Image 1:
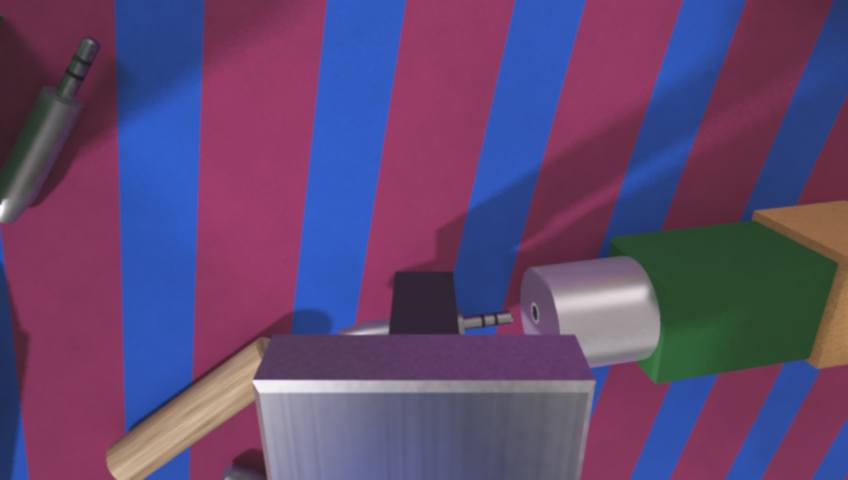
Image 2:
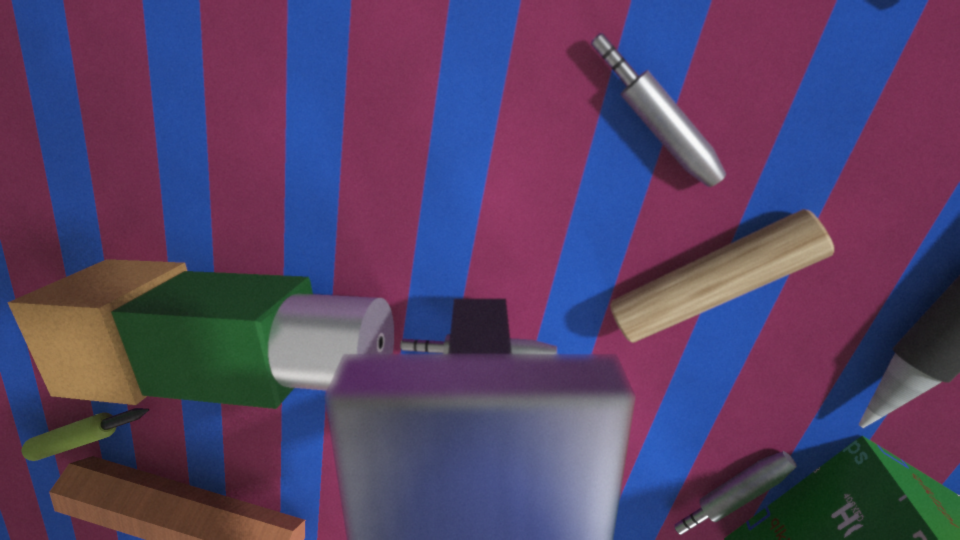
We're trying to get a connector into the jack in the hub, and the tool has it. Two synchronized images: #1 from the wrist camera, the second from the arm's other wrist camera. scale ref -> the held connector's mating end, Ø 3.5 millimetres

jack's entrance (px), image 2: [380, 342]
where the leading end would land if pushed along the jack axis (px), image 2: [380, 342]
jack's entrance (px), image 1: [535, 313]
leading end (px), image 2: [401, 344]
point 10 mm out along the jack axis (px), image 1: [499, 317]
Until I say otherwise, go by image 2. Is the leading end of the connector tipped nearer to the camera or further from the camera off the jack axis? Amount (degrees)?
0.0°
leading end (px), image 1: [511, 316]
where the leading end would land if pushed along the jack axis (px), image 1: [535, 313]
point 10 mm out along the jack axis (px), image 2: [412, 344]
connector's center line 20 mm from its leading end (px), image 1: [438, 326]
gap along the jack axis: 6.8 mm
